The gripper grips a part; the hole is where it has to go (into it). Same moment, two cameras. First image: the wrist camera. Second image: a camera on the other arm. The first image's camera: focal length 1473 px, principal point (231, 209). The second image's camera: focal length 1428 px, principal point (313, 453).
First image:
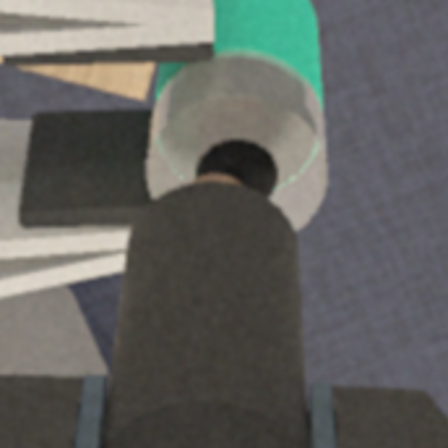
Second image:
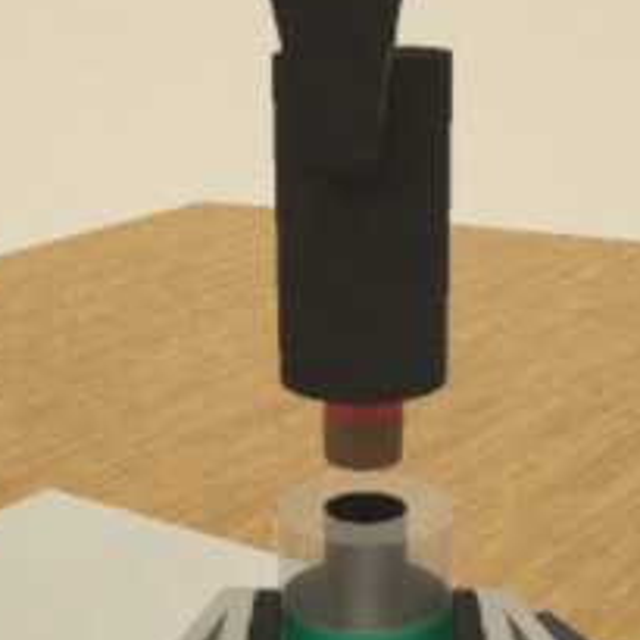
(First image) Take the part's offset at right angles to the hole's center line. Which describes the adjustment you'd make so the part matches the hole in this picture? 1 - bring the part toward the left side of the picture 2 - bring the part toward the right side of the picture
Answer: 2
